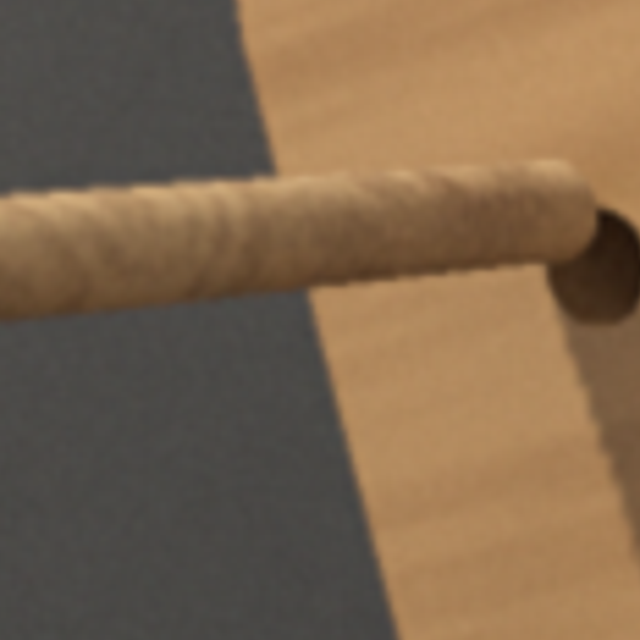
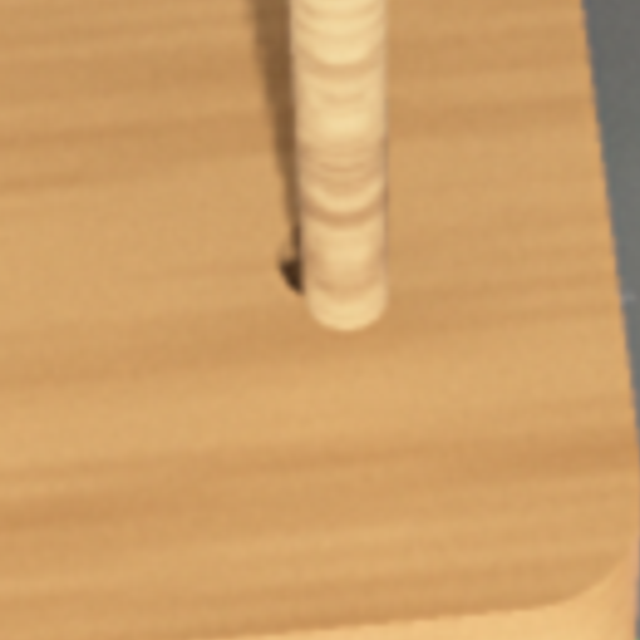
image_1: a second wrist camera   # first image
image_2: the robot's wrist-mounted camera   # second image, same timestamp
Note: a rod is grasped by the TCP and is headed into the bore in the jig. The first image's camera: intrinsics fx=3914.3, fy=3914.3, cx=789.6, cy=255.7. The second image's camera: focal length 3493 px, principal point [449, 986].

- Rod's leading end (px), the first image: [553, 211]
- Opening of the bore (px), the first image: [597, 267]
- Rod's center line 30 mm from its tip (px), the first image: [130, 248]
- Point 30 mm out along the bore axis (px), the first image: [205, 306]
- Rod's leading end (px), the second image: [345, 292]
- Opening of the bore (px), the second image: [328, 258]
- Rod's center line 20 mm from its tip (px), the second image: [340, 77]
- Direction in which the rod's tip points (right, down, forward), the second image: [-0.01, 0.34, 0.94]
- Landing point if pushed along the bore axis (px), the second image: [347, 303]
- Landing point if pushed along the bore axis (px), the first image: [567, 210]

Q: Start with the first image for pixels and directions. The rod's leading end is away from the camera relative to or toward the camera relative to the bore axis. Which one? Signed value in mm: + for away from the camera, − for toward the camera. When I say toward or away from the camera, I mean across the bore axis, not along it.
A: 1.3

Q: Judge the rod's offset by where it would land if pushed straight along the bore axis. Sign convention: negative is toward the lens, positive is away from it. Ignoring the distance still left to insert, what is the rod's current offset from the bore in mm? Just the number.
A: 1.3

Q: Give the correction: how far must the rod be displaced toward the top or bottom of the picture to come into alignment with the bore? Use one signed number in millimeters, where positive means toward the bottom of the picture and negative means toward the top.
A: +2.7 mm

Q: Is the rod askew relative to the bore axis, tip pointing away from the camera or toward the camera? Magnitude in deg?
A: Toward, 2 deg
